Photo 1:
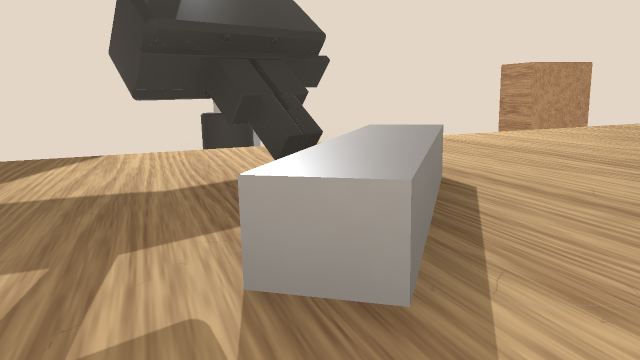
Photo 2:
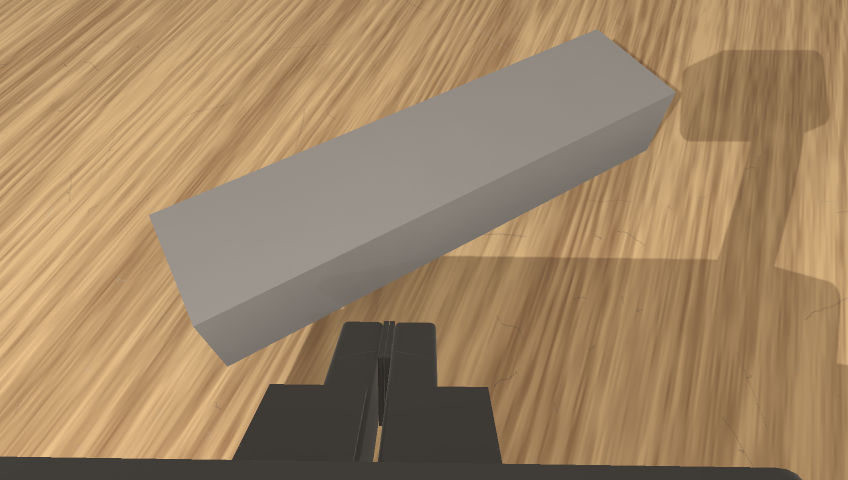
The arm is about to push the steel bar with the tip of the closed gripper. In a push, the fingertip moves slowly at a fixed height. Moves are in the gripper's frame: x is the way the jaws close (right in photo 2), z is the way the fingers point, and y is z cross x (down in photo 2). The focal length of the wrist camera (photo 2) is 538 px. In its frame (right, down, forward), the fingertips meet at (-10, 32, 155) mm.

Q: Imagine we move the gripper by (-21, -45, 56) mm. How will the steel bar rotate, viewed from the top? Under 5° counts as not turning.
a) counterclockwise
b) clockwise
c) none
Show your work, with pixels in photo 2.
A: The push goes from (389, 352) to (341, 162).
In photo 2, it goes mostly up.
The center of mass is at (434, 177). Projected to the push's height, it's at (434, 166).
The push's line passes left of the center of mass.
Pushing up, left of the center of mass, turns it clockwise.
Answer: b

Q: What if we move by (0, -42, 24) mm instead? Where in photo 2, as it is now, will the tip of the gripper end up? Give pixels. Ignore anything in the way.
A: (393, 192)
